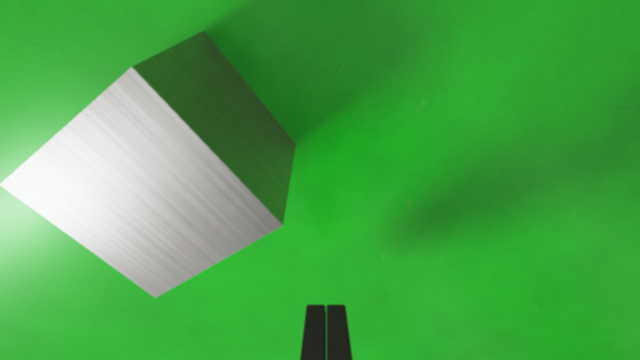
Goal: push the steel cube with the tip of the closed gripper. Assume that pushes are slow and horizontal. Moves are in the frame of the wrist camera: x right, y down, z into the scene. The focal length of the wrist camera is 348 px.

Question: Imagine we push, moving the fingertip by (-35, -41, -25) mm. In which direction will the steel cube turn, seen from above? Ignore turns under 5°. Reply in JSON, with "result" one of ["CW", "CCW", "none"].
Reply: {"result": "none"}
